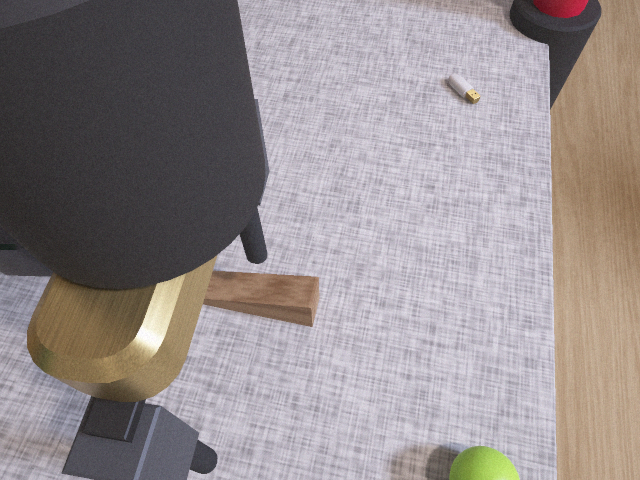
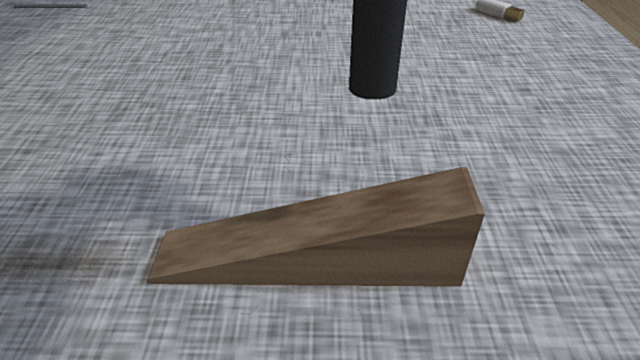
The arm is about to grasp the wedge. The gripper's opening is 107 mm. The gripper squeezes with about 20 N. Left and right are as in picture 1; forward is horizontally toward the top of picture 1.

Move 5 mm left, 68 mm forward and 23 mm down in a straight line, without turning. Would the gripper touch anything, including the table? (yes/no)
no
